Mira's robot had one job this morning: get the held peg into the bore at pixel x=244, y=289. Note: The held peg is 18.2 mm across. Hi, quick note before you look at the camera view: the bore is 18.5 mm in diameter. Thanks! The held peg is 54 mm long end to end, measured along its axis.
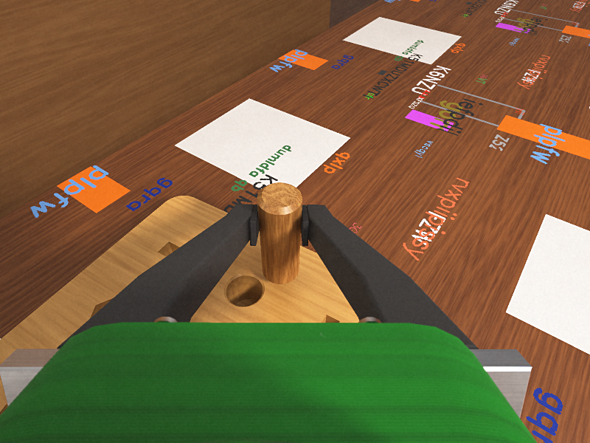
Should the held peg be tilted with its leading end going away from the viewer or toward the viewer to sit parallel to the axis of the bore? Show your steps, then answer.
Leading end at (280, 270)
50 mm back along its center line: (279, 201)
If it were straight, that would be at (277, 196)
The difference has a component of 4.4 px toward the viewer
At about 1.68 px/mm, that's 4.4 / 1.68 = 2.6 mm
Its upper end leans asin(2.6 / 50) = 3° that way, so its leading end points away from the viewer
So: Toward
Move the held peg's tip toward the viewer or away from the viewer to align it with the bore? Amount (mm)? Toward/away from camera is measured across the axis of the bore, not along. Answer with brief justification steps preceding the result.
Leading end at (280, 270), bore at (244, 289)
Gap along the axis ≈ 6.7 mm
Pushed straight in, it lands at (281, 278)
Its miss has a component of 6.7 px away from the viewer
Scale that way ≈ 1.63 px/mm
Offset = 6.7 / 1.63 = 4.1 mm
So: 4.1 mm toward
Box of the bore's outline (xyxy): [225, 274, 262, 305]
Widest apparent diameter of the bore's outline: 37 px
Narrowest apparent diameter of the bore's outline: 30 px
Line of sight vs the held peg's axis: 34 degrees
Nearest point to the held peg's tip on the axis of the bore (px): (243, 281)
